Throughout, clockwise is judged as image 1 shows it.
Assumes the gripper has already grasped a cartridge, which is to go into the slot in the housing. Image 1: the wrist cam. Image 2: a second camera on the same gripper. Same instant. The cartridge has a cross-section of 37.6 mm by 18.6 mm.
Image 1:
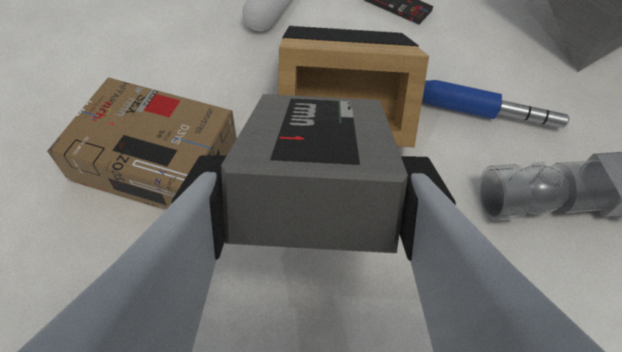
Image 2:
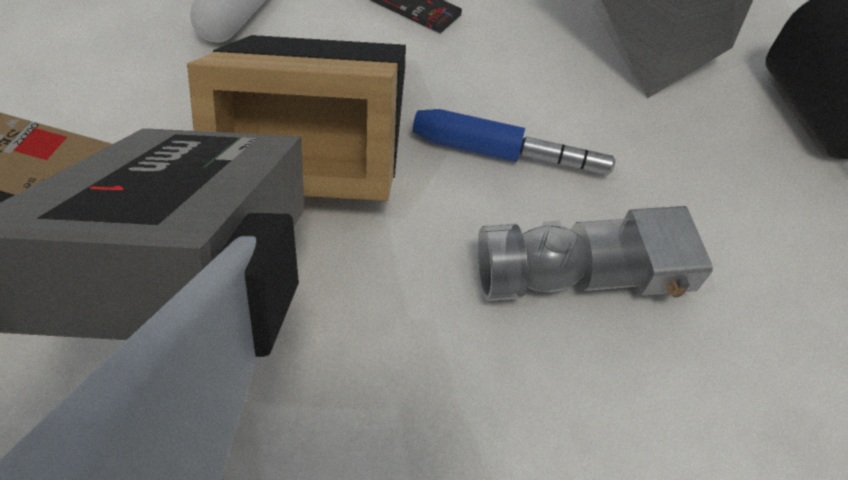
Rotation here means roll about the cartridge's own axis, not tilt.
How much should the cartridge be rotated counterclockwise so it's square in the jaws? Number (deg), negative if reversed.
+2

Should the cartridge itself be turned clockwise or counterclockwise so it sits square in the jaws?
Counterclockwise
